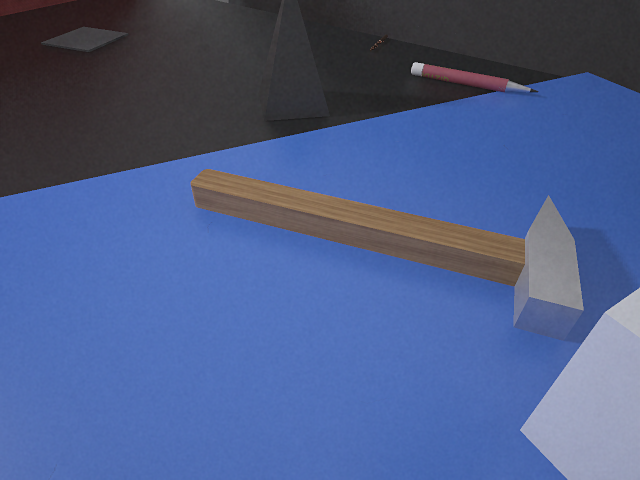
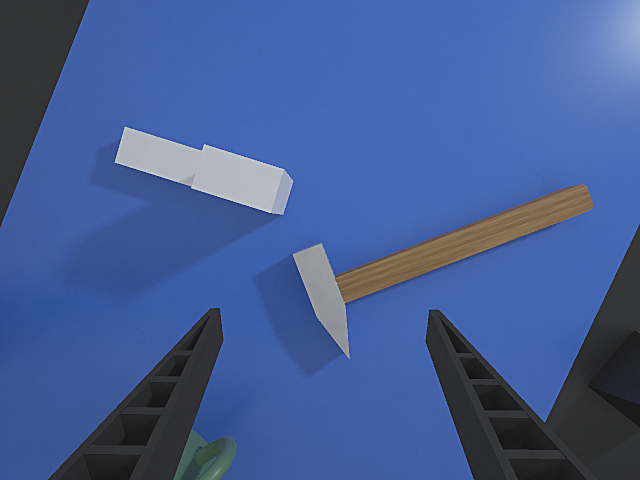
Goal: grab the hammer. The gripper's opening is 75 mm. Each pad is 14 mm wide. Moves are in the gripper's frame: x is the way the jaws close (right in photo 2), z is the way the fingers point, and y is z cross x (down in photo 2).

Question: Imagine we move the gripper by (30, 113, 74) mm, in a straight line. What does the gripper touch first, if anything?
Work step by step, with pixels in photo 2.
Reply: Path of the gripper's tip: (324, 325) to (371, 406)
Height above the table: 148 mm to 39 mm
Nothing is in the way.
Answer: Nothing

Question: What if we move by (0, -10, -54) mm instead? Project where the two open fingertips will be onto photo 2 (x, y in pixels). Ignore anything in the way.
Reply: (163, 422) and (485, 425)

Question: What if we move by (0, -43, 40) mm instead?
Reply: (234, 181) and (415, 181)

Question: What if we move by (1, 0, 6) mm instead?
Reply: (227, 314) and (425, 315)

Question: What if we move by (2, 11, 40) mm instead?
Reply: (248, 294) and (409, 295)

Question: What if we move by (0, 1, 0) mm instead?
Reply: (222, 327) and (426, 328)

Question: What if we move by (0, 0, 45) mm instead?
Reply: (244, 268) and (404, 269)

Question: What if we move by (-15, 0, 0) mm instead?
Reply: (180, 324) and (385, 325)
